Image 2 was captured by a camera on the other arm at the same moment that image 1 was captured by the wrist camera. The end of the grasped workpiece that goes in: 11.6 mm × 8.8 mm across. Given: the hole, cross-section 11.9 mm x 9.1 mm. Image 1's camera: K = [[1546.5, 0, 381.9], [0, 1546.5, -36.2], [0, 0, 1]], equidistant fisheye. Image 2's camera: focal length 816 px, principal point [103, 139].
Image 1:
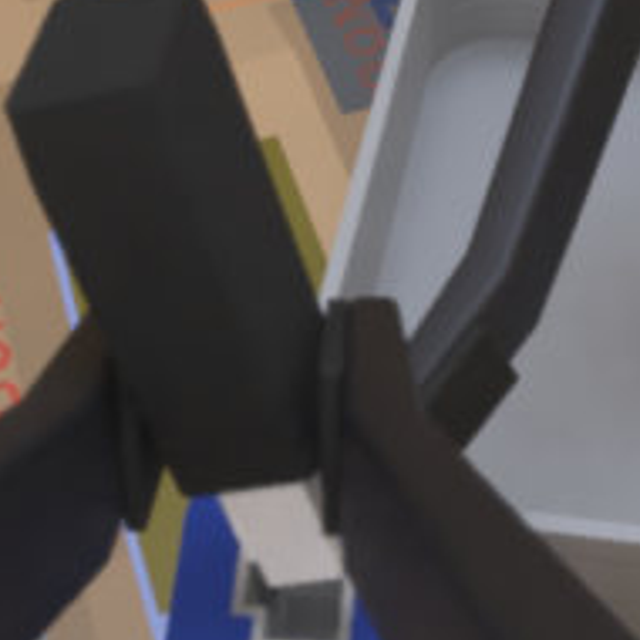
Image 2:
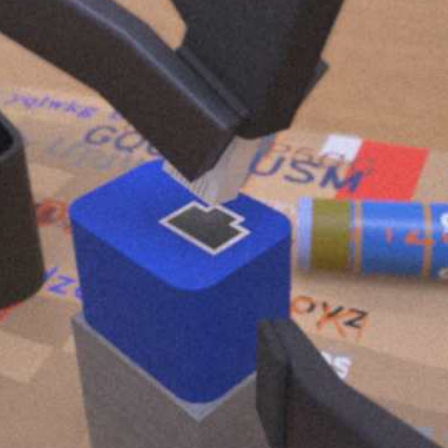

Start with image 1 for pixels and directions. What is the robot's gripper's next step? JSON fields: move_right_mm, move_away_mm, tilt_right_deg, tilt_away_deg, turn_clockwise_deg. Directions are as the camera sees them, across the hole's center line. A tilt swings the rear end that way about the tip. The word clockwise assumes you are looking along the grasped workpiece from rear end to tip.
{"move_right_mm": -1.1, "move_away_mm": -0.2, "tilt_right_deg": 12, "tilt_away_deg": -16, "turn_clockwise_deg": 4}
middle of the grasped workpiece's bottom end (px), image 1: [312, 535]
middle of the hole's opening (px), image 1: [306, 585]
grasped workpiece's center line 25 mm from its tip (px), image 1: [221, 328]
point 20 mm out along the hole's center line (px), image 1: [293, 480]
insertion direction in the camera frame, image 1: [0.02, 0.76, 0.65]
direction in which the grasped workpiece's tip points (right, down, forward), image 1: [0.26, 0.87, 0.43]
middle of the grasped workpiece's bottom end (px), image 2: [198, 184]
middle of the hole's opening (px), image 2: [203, 227]
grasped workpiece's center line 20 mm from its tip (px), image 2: [237, 80]
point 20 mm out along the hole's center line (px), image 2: [198, 127]
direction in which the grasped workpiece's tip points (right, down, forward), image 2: [-0.25, 0.84, 0.49]
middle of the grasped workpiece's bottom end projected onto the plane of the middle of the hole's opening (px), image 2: [201, 230]
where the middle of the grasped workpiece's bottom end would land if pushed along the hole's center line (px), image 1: [317, 582]
